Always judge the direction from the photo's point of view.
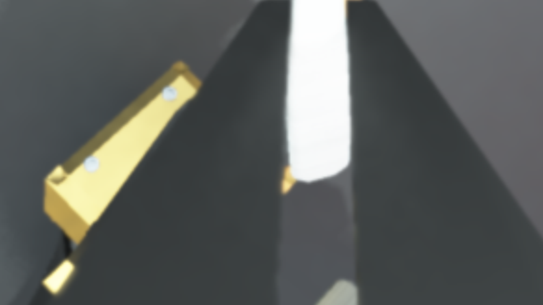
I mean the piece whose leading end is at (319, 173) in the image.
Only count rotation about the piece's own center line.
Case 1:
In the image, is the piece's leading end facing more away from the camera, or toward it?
Away
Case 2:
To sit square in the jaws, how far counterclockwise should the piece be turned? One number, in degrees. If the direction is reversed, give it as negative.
-16
